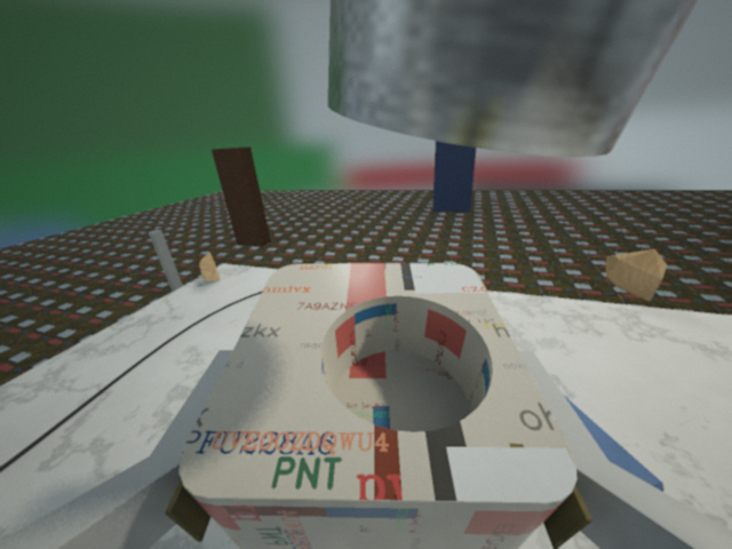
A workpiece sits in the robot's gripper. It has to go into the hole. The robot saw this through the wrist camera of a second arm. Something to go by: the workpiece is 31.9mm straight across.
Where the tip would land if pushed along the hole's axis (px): (425, 353)
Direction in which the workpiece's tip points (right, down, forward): [-0.10, 0.80, 0.59]
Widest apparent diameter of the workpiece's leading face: 288 px
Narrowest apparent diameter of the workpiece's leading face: 38 px
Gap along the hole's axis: 42.6 mm
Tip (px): (459, 119)
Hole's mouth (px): (403, 347)
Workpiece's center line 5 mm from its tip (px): (472, 68)

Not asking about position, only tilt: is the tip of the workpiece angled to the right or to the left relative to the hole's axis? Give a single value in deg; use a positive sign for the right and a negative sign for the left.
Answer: -7.3

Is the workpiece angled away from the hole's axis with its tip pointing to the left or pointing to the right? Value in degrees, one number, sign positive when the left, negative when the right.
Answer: +7.3

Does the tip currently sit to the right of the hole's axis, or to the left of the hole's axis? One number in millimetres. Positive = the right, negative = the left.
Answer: +4.5

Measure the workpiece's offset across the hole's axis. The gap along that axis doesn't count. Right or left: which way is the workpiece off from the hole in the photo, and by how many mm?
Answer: Right, 4.5 mm

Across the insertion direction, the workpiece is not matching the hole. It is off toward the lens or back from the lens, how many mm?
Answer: Toward the lens, 0.7 mm.

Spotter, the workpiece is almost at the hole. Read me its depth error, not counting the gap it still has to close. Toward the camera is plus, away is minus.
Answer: +0.7 mm
